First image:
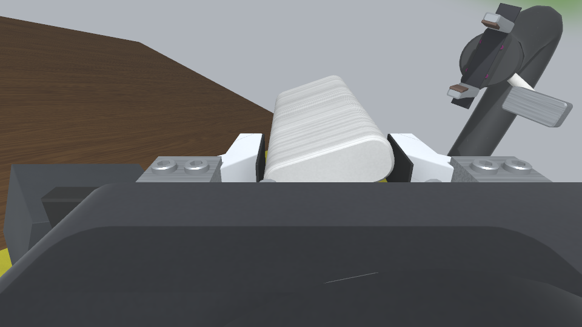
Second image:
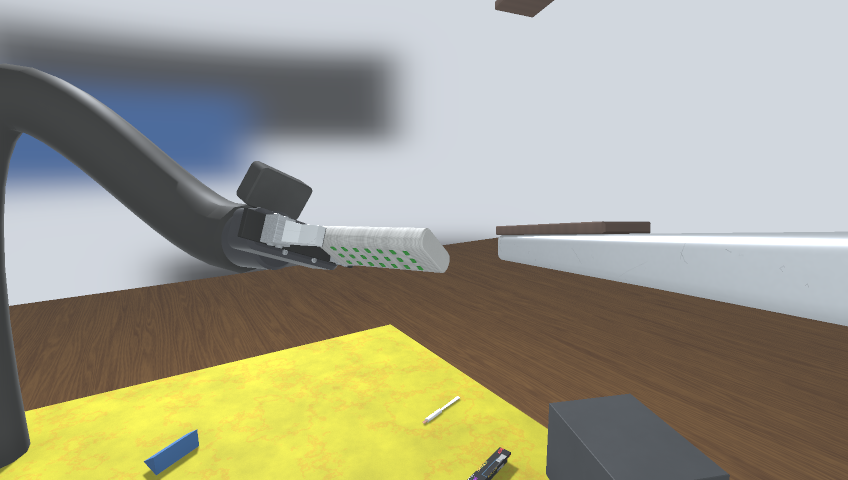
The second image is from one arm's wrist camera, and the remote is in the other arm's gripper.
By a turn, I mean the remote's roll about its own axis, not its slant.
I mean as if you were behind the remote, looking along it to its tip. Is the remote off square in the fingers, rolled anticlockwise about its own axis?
yes
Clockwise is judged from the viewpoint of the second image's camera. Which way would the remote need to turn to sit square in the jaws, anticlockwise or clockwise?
anticlockwise
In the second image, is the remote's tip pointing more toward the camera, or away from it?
toward
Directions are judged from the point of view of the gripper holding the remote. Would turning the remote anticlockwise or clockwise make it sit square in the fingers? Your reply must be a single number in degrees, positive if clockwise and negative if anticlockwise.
19
